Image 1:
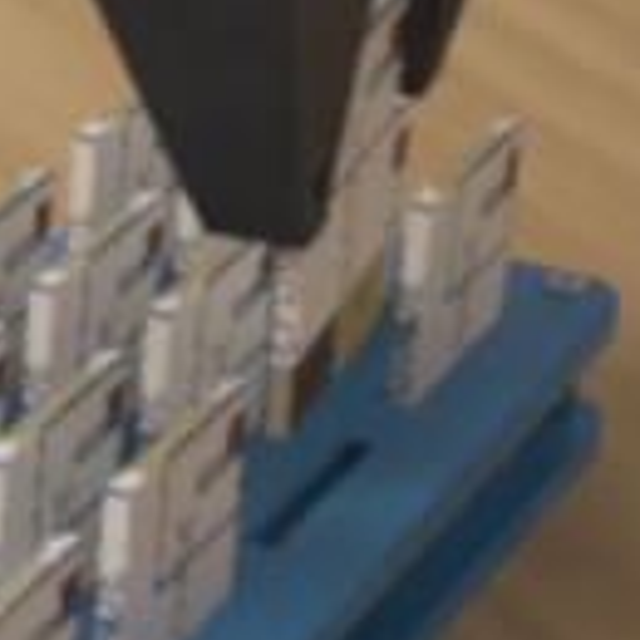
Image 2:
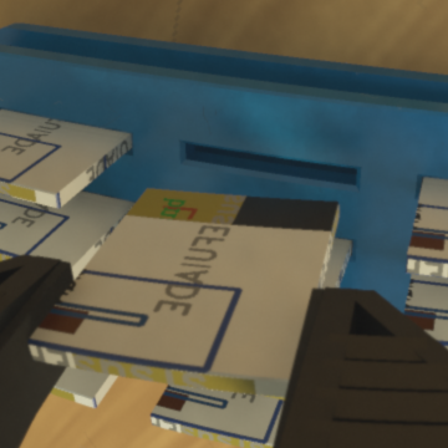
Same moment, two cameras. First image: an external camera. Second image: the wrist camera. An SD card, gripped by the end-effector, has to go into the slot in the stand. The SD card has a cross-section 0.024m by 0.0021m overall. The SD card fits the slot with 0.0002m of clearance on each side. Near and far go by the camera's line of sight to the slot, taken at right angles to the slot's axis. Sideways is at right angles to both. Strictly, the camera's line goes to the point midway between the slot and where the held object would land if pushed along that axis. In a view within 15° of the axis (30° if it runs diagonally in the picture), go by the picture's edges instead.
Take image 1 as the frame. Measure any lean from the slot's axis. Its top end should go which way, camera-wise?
Away from the camera.
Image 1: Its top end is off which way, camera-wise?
Toward the camera.
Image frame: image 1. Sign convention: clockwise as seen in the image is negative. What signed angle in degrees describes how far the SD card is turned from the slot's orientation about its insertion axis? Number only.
3
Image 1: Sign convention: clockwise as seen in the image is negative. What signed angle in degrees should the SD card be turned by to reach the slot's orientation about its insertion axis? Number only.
-3
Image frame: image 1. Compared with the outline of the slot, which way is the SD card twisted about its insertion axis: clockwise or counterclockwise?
It's twisted counterclockwise.
